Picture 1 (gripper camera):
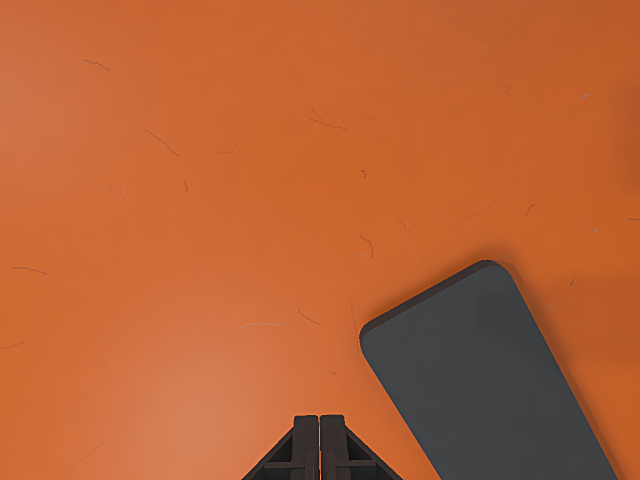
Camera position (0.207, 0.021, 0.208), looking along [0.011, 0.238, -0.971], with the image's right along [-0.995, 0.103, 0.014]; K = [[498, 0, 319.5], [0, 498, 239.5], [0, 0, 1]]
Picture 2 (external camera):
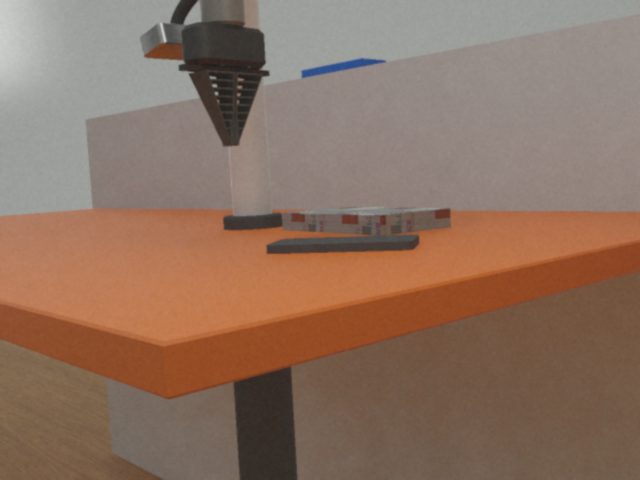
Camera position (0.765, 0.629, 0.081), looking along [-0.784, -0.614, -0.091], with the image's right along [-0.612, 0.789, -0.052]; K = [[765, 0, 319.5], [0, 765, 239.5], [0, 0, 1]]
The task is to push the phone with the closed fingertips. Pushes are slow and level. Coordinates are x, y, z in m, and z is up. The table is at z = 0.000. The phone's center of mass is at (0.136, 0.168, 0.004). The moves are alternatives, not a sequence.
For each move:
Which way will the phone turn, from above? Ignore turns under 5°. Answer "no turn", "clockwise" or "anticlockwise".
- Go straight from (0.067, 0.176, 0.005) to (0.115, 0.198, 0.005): clockwise
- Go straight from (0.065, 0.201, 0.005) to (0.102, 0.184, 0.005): clockwise
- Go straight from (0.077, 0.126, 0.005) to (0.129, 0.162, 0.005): no turn
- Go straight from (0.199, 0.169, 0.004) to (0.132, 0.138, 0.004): clockwise
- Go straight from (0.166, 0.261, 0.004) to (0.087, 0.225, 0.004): anticlockwise
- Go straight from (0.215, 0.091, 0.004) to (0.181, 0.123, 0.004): no turn
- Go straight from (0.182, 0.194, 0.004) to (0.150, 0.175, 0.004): no turn
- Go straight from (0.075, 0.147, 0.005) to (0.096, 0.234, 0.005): clockwise
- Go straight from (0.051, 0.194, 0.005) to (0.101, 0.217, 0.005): clockwise
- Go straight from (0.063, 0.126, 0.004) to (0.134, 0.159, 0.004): anticlockwise
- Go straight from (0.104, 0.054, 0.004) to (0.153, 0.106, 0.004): anticlockwise
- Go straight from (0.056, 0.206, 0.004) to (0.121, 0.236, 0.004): clockwise
